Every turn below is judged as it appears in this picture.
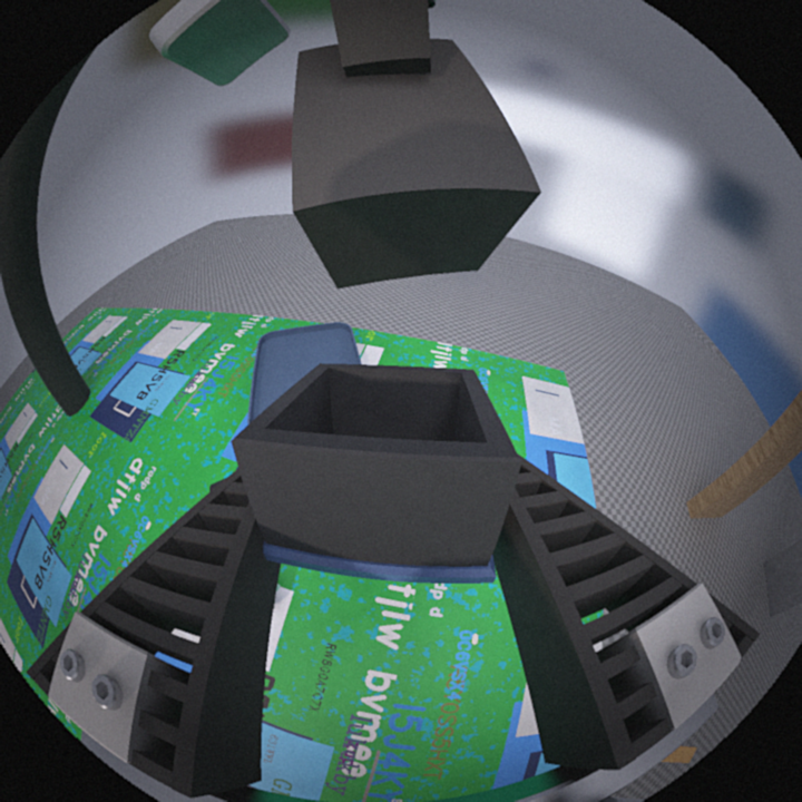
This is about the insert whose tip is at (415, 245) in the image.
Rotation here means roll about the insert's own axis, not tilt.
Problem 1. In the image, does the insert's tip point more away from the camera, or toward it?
toward
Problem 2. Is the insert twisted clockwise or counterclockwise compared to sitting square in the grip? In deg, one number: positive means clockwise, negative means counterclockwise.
9.7
